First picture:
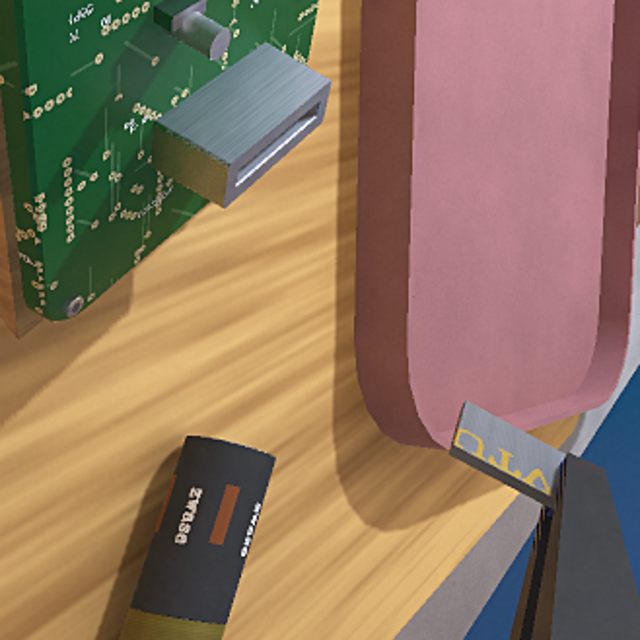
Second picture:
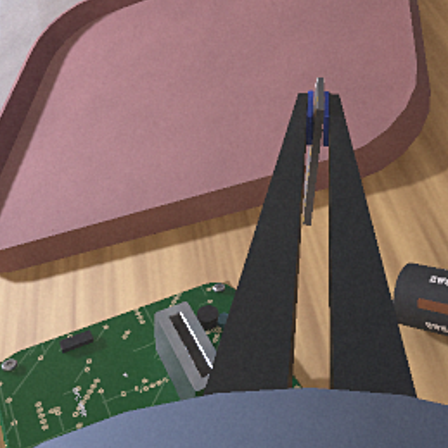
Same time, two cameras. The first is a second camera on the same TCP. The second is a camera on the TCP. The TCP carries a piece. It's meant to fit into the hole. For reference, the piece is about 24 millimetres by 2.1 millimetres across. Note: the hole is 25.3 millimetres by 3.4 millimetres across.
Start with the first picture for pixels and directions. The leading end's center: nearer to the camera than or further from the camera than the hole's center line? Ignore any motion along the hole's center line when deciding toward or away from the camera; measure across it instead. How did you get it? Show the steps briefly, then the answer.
The first picture: leading end at (457, 425), hole at (280, 141)
The second picture: leading end at (307, 202), hole at (190, 343)
Let g be the gap along the axis, d the offset away from the first picture's camera, and s the offset downward in the first picture
s ≈ 29.4 mm
In the first picture it looks 52.0 mm out along the axis: 0.95 g + 0.33 d - 0.03 s = 52.0
In the second picture it looks 30.4 mm across the axis (right is positive): 0.45 d + 0.9 s = 30.4
Solving: g = 52.6 mm, d = 8.8 mm
So: Further
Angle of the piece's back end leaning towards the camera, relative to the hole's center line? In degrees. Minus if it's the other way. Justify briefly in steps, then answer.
If it were straight, the piece would be seen about 88° from end-on
It's seen about 95° from end-on
Its back end leans 95 - 88 = 7° further from the camera, so its leading end points nearer to the camera
So: -7
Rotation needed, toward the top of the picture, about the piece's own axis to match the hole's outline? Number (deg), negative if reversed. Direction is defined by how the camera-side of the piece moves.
-33
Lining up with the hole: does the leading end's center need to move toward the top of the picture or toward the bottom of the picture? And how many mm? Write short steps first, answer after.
Leading end at (457, 425), hole at (280, 141)
Gap along the axis ≈ 52.8 mm
Pushed straight in, it lands at (212, 287)
Its miss has a component of 159.7 px toward the bottom of the picture
Scale that way ≈ 5.42 px/mm
Offset = 159.7 / 5.42 = 29.5 mm
So: 29.5 mm up
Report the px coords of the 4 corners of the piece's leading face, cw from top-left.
(465, 399), (453, 444), (447, 454), (460, 408)
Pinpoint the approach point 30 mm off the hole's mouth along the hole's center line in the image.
(426, 226)
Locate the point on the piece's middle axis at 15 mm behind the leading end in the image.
(524, 461)
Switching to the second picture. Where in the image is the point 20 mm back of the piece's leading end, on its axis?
(315, 134)
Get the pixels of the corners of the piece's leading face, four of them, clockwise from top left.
(304, 181), (312, 181), (310, 226), (302, 225)
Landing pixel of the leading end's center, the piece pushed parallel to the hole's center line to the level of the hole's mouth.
(294, 348)
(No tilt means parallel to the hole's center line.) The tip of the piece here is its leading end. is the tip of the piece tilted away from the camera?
no
